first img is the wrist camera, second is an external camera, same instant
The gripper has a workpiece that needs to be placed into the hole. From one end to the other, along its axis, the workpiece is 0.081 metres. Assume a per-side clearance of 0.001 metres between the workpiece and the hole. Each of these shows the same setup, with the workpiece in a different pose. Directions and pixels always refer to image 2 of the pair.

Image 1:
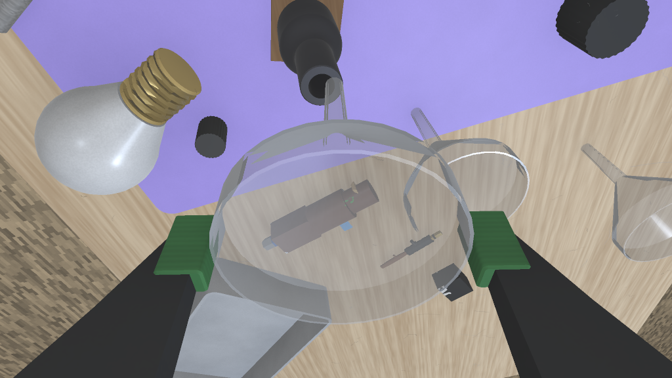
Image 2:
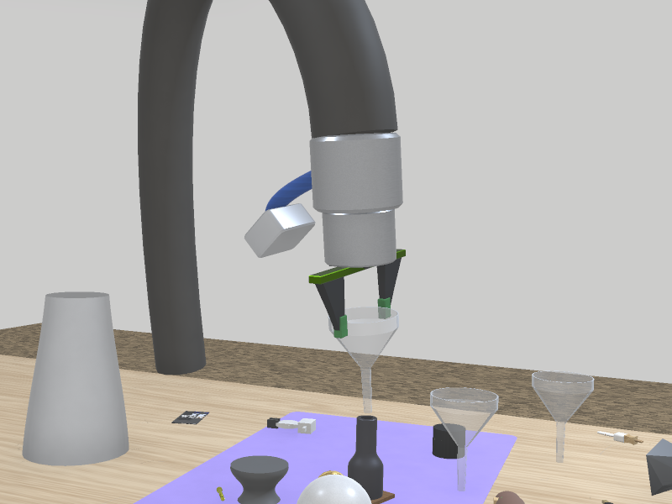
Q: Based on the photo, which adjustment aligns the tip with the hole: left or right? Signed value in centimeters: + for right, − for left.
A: -0.08
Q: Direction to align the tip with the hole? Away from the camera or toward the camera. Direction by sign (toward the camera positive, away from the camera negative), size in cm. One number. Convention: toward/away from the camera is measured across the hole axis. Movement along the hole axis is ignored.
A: 0.46
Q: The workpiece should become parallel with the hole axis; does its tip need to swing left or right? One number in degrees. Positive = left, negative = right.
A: 4
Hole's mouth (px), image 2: (366, 417)

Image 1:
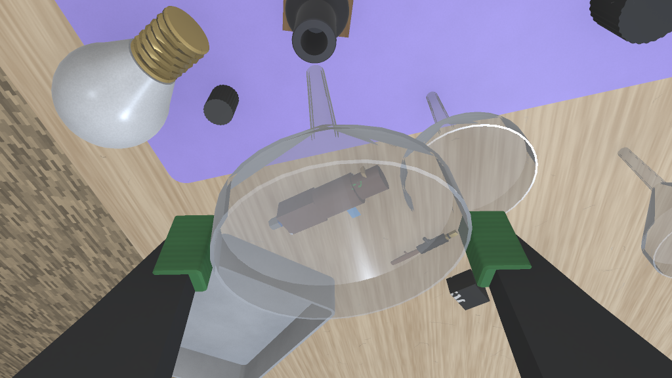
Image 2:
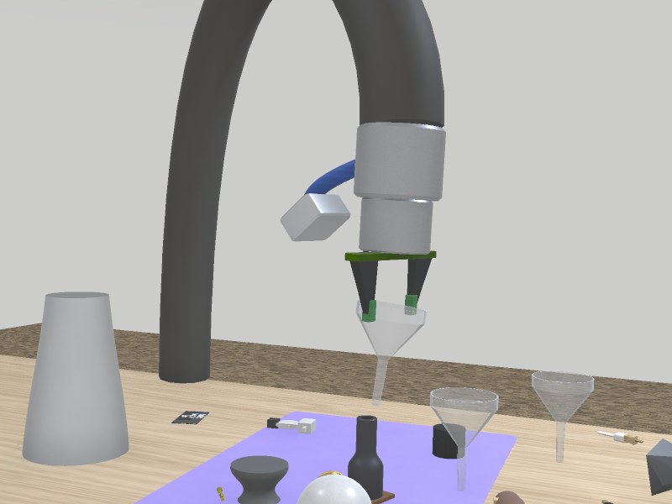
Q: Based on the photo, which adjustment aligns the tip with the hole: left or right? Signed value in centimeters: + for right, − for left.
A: -0.67
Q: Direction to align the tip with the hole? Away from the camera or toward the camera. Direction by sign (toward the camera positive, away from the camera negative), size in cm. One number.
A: -0.33
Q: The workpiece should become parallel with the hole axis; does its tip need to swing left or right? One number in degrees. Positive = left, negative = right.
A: -8
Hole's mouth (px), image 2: (366, 417)

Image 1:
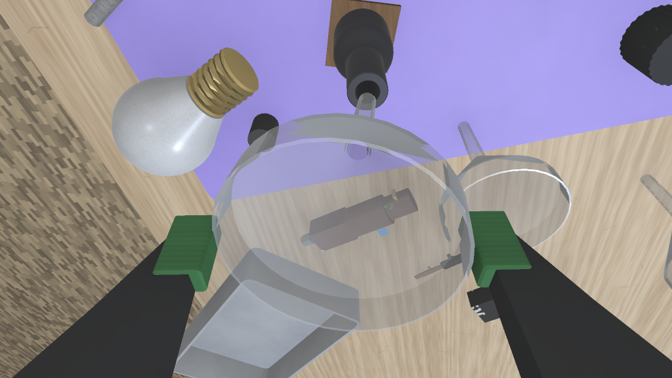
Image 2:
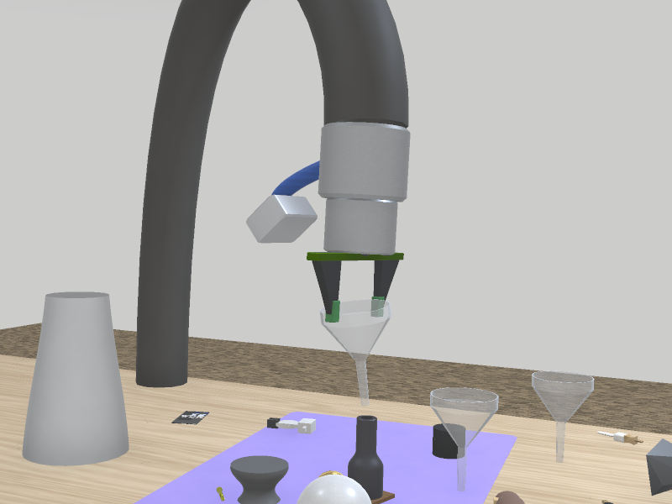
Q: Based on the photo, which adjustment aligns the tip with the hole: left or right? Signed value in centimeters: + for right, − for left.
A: 0.16
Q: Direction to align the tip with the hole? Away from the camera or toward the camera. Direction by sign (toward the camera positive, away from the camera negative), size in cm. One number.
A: 0.01
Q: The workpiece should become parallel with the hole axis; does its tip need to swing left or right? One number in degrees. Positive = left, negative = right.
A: 7
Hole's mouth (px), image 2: (366, 417)
